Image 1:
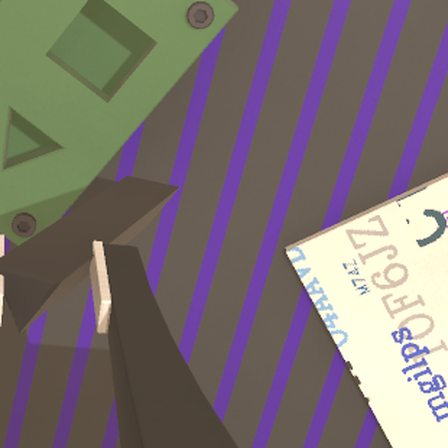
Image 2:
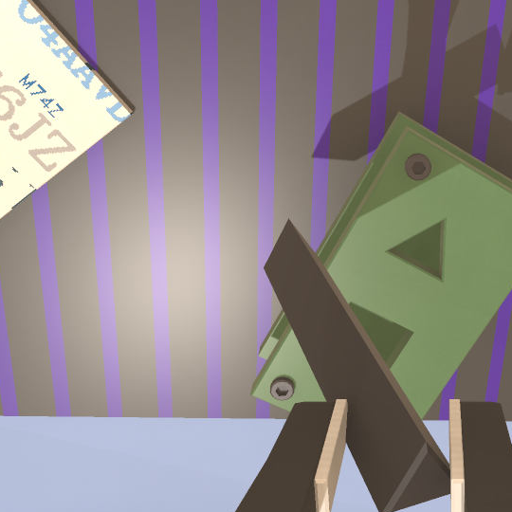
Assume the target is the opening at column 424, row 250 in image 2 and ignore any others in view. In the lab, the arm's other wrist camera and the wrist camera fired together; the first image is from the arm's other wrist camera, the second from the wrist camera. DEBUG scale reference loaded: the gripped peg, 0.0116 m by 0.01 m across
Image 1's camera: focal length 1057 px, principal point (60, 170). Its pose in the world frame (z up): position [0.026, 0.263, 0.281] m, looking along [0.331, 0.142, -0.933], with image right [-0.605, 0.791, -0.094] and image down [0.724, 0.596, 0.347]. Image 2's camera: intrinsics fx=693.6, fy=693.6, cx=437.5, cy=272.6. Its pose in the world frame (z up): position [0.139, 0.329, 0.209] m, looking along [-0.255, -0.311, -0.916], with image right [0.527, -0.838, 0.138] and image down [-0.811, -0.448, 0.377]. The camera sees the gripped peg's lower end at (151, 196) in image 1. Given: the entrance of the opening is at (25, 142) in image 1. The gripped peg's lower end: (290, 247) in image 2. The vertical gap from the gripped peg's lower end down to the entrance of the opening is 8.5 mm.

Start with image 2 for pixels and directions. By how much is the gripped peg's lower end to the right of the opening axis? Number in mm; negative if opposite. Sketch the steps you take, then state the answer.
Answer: Tip at (290, 247), opening at (424, 250)
Gap along the axis ≈ 8.5 mm
Pushed straight in, it lands at (292, 233)
Its miss has a component of 130.0 px to the left
Scale that way ≈ 4.62 px/mm
Offset = 130.0 / 4.62 = 28.1 mm
So: -28.1
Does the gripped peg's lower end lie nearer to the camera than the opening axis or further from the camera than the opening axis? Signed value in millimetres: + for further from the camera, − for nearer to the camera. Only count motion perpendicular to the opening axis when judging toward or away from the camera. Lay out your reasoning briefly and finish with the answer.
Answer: Image 2: tip at (290, 247), opening at (424, 250)
Image 1: tip at (151, 196), opening at (25, 142)
Let g be the gap along the axis, d the offset away from image 2's camera, and s the offset to the right in image 2
s ≈ -28.1 mm
In image 2 it looks -9.6 mm out along the axis: 0.37 g + 0.9 d + 0.23 s = -9.6
In image 1 it looks 0.7 mm out along the axis: 0.35 g - 0.89 d + 0.3 s = 0.7
Solving: g = 8.4 mm, d = -6.9 mm
So: -6.9
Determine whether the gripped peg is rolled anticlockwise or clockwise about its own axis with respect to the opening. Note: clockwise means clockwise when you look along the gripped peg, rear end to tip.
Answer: anticlockwise
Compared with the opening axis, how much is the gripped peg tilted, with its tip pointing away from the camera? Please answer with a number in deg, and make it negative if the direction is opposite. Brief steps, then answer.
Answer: If it were straight, the gripped peg would be seen about 20° from end-on
It's seen about 29° from end-on
Its rear end leans 29 - 20 = 9° further from the camera, so its tip points nearer to the camera
So: -9
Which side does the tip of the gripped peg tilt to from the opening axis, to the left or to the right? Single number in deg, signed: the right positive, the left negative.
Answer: -16
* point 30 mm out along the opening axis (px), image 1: (5, 193)
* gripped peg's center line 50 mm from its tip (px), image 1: (68, 259)
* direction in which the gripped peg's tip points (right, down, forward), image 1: [0.36, -0.19, 0.91]
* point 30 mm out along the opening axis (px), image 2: (444, 308)
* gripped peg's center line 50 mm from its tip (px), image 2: (373, 392)
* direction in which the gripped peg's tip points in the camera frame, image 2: [-0.41, -0.45, 0.79]
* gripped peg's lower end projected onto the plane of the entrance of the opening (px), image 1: (152, 181)
